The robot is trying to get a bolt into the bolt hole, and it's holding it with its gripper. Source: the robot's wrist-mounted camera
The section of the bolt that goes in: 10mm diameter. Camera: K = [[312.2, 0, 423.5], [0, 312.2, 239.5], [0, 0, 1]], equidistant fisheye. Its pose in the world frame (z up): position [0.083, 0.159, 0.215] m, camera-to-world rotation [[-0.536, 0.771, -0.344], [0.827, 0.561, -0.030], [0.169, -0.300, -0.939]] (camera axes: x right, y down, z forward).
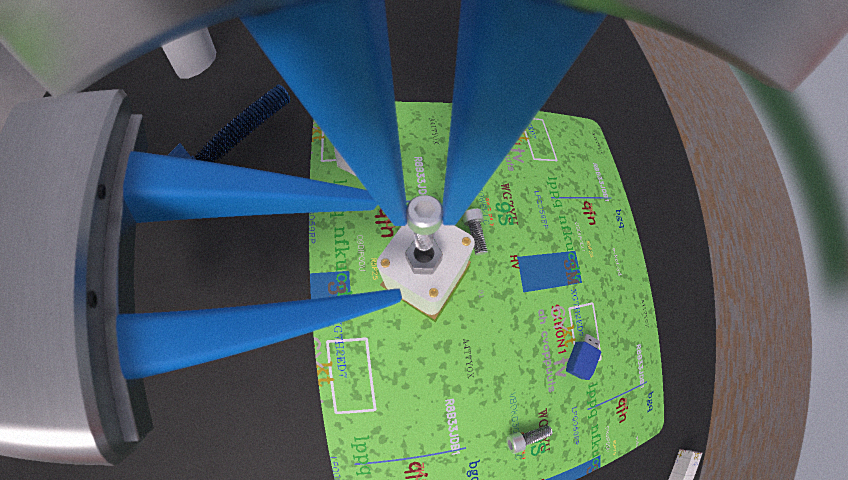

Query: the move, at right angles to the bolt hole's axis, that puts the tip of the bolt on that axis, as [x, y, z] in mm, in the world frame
[0.7, 0.4, 0.1]
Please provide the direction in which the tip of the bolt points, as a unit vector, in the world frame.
[0.01, 0.19, -0.98]
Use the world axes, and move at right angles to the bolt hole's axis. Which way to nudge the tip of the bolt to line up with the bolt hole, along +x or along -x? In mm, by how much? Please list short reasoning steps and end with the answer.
Move right ≈ 0.0 mm, along [-0.54, 0.83, 0.17]
Move to the far side ≈ -0.8 mm, along [-0.84, -0.52, -0.11]
x: 0.0 × -0.54 + -0.8 × -0.84 = 0.7 mm
Answer: +x, 0.7 mm
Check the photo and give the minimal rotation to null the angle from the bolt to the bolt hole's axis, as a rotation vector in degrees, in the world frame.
[0, 0, 0]
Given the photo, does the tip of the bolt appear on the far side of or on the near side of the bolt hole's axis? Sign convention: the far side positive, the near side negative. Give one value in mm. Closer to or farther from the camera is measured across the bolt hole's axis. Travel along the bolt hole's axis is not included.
0.8
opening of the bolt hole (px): x=424, y=253
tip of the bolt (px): x=424, y=242
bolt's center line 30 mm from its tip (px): x=424, y=213
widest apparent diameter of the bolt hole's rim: 21 px
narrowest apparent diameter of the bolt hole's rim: 19 px
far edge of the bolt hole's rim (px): x=424, y=243
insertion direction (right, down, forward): [0.00, 0.41, 0.91]
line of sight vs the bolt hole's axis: 22°
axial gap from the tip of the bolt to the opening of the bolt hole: 13.4 mm
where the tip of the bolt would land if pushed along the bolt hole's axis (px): x=424, y=251
